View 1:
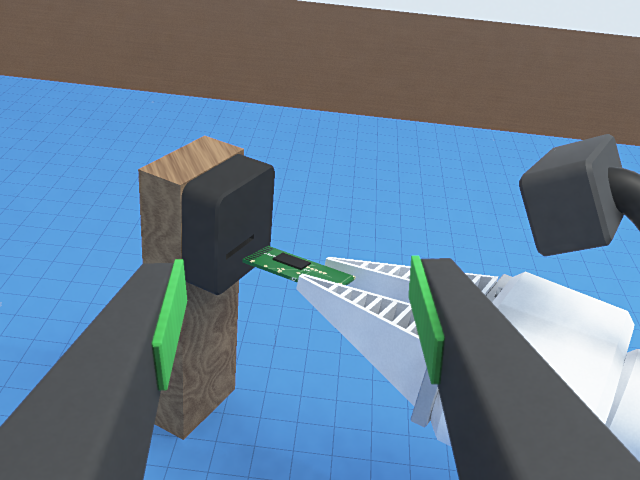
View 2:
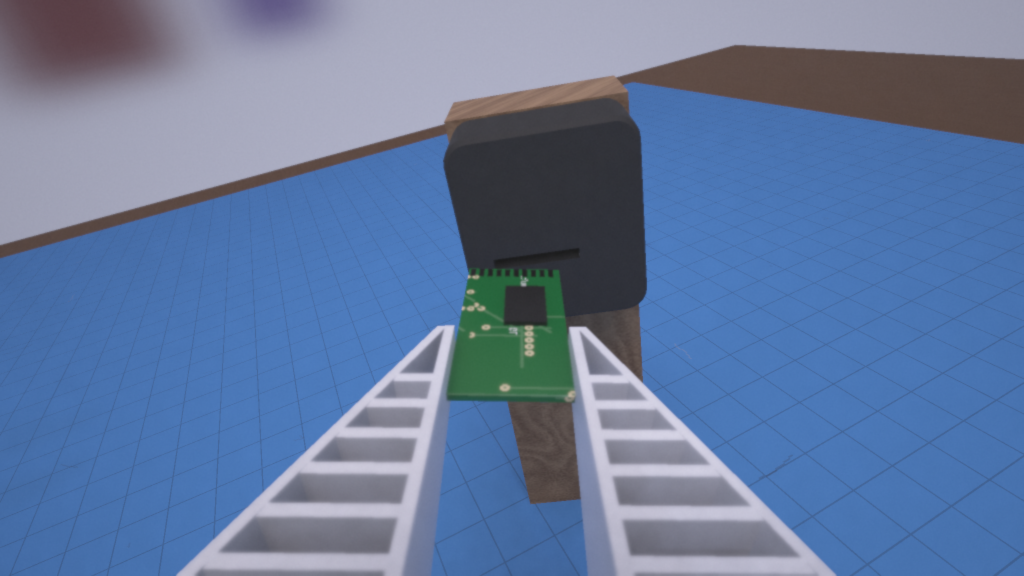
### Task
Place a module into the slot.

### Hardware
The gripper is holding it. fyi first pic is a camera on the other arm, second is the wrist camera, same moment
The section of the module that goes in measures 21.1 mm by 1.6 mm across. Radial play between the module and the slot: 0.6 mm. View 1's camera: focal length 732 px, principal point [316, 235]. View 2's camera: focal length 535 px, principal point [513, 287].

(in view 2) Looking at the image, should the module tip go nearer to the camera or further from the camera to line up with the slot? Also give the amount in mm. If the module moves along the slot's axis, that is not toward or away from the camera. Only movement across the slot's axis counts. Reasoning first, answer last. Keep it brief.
View 2: tip at [514, 271], slot at [536, 258]
View 1: tip at [255, 253], slot at [240, 246]
Let g be the gap along the axis, d the offset away from view 2's camera, and s the offset to the right in view 2
s ≈ -5.7 mm
In view 2 it looks 2.7 mm out along the axis: 0.47 g + 0.88 d + 0.04 s = 2.7
In view 1 it looks 7.4 mm out along the axis: 0.88 g + 0.24 d + 0.41 s = 7.4
Solving: g = 11.9 mm, d = -3.0 mm
Final answer: further, 3.0 mm
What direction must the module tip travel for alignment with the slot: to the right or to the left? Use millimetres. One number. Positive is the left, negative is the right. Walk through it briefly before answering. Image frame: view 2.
Tip at [514, 271], slot at [536, 258]
Gap along the axis ≈ 11.8 mm
Pushed straight in, it lands at [514, 249]
Its miss has a component of 22.0 px to the left
Scale that way ≈ 3.89 px/mm
Offset = 22.0 / 3.89 = 5.7 mm
Final answer: -5.7
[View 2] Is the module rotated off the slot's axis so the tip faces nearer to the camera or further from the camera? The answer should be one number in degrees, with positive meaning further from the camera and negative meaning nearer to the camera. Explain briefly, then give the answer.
If it were straight, the module would be seen about 29° from end-on
It's seen about 27° from end-on
Its back end leans 29 - 27 = 2° nearer to the camera, so its tip points further from the camera
Final answer: 2
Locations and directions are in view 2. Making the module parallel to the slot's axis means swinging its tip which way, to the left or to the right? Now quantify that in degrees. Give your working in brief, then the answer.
Tip at [514, 271]
30 mm back along its center line: [512, 344]
If it were straight, that would be at [512, 349]
The difference has a component of 0.6 px to the left
At about 5.3 px/mm, that's 0.6 / 5.3 = 0.1 mm
Its back end leans asin(0.1 / 30) = 0° that way
Final answer: 0°
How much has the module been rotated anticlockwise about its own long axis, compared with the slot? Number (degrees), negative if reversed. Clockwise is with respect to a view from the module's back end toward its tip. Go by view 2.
-10
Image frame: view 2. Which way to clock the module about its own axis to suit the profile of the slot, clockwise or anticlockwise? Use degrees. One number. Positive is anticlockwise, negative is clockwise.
10
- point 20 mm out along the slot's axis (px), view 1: [276, 261]
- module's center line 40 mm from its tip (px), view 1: [333, 281]
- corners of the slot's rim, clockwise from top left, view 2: [493, 259], [579, 247], [580, 257], [495, 269]
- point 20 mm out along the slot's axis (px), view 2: [539, 300]
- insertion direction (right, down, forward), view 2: [0.01, -0.51, 0.86]
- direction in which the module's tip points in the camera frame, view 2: [0.01, -0.48, 0.88]
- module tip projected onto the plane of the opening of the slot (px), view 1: [233, 245]
